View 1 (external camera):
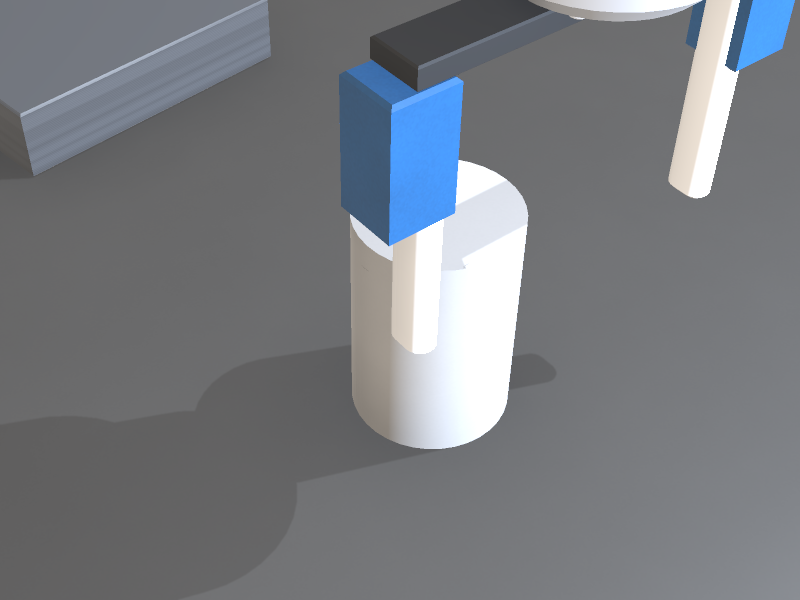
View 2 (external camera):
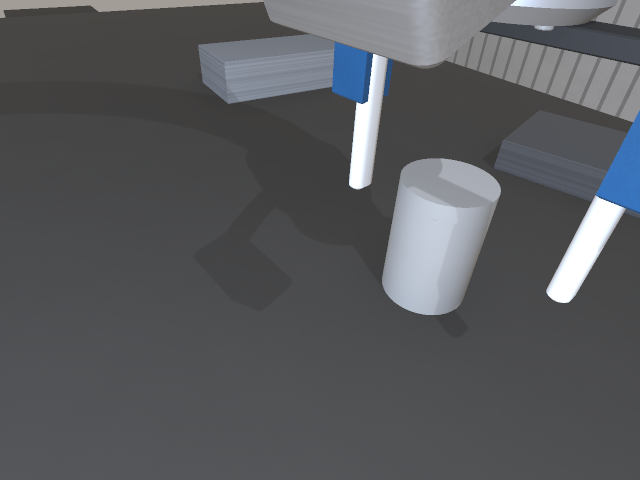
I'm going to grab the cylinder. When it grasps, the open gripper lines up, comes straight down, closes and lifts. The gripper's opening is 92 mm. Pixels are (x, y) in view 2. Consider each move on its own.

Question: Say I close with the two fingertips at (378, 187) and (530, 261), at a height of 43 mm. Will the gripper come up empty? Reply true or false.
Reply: false

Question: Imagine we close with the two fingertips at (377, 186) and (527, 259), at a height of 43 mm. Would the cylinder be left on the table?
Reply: No

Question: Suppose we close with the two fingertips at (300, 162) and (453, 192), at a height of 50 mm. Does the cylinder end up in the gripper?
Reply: No
